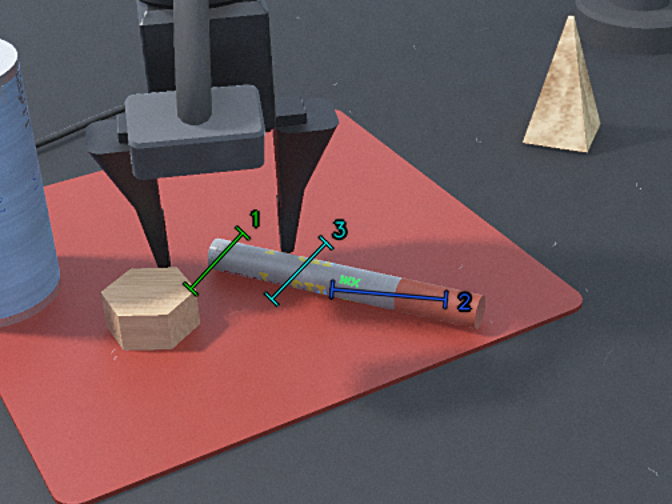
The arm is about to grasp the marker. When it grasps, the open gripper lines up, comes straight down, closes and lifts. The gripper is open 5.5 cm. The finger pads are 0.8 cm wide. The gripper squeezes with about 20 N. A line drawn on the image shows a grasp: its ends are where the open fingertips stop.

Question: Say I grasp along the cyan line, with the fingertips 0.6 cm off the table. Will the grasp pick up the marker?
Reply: Yes
